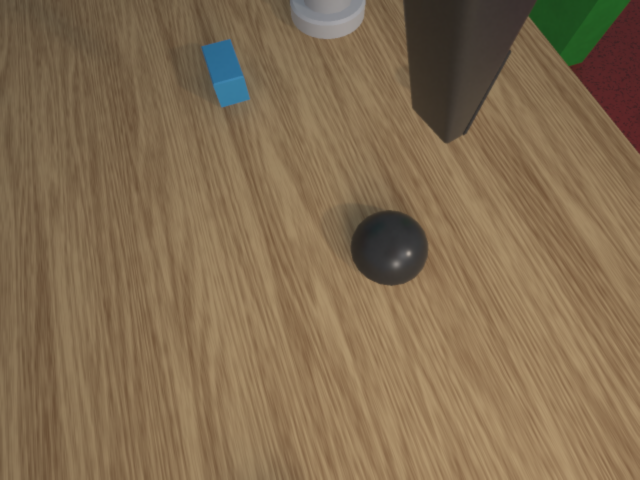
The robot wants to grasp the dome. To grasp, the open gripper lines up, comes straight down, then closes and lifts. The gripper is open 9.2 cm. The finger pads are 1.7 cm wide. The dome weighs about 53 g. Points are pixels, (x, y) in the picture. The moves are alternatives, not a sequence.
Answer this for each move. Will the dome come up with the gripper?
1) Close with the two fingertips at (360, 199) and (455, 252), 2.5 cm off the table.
No.
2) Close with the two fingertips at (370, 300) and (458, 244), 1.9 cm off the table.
No.
